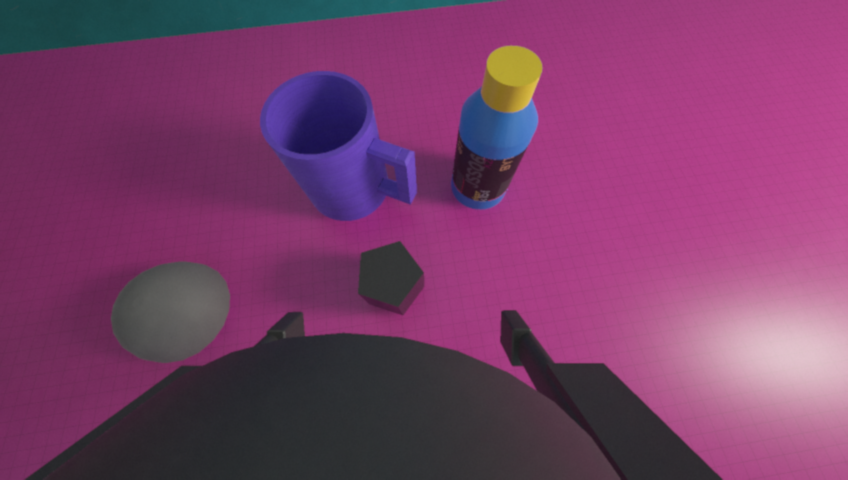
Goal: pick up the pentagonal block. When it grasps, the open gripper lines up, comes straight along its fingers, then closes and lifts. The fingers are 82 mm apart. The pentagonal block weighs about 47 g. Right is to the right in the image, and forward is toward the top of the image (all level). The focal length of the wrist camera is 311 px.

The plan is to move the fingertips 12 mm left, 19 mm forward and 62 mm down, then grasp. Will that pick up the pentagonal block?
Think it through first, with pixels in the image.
Open fingertips: (325, 305) and (456, 304)
Their height above the table: 37 mm
Way in: clear.
The fingers overlap it by 5 mm from their tips.
They meet a corner or a slope.
That's too steep for friction to hold.
Answer: No.
